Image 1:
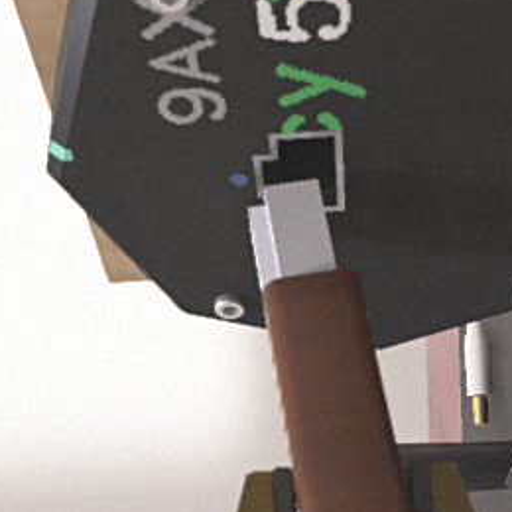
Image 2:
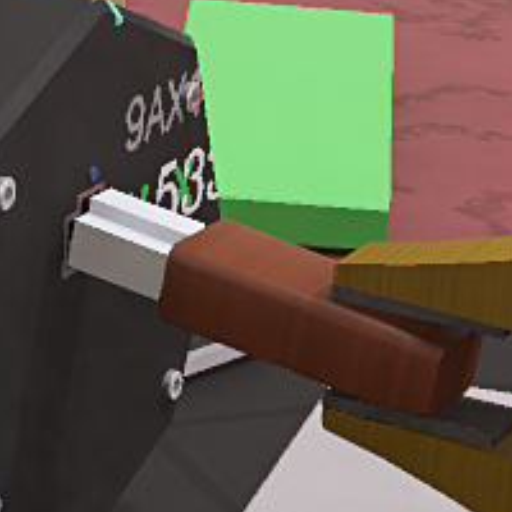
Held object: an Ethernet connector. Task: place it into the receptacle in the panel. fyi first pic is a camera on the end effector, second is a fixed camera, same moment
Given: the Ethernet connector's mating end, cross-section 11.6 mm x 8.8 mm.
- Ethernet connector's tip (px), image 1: [292, 213]
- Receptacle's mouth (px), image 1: [308, 173]
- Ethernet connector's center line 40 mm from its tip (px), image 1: [348, 494]
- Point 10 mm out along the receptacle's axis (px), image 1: [311, 236]
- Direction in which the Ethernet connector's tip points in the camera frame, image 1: [-0.17, -0.89, 0.43]
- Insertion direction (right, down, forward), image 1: [-0.05, -0.88, 0.47]
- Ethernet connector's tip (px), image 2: [92, 230]
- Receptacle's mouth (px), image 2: [88, 234]
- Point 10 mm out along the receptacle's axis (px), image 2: [155, 249]
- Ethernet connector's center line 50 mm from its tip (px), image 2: [425, 358]
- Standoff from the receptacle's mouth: 3 mm
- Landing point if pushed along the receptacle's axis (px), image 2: [75, 226]
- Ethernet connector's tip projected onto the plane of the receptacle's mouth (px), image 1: [292, 197]

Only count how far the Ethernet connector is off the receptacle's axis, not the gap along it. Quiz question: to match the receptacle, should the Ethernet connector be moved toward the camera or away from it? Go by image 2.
Away from it

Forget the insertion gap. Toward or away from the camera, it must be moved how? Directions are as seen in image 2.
Away from the camera

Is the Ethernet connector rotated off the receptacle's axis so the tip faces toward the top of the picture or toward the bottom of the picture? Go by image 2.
Up

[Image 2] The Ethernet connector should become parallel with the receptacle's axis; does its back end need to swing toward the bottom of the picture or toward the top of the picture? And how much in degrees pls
Up, 7°

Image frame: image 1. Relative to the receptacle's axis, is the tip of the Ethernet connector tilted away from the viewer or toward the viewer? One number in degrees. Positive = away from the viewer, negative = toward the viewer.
-2

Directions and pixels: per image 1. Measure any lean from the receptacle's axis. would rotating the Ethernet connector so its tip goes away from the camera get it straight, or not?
yes

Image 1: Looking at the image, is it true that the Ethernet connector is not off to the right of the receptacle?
Yes

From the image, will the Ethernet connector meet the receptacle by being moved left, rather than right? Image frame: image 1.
No
